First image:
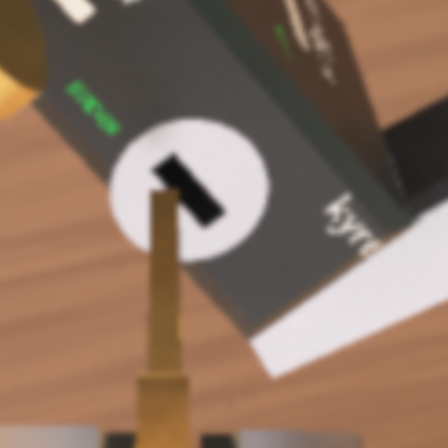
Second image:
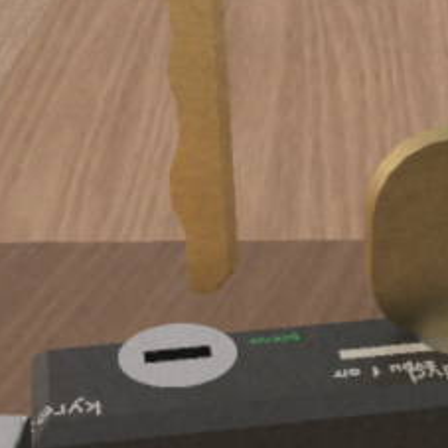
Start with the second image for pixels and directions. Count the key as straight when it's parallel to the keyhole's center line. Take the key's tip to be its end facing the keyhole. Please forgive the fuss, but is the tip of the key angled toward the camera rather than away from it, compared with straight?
Yes
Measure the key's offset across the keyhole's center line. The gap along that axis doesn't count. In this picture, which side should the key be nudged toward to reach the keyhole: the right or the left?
It should be nudged toward the left.
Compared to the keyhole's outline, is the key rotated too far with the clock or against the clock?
with
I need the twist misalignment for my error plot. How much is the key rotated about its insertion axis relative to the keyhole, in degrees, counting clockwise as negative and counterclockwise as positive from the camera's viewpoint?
-37°
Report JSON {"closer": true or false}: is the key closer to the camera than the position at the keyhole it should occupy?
{"closer": false}
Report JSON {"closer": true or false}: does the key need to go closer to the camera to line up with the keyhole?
{"closer": true}
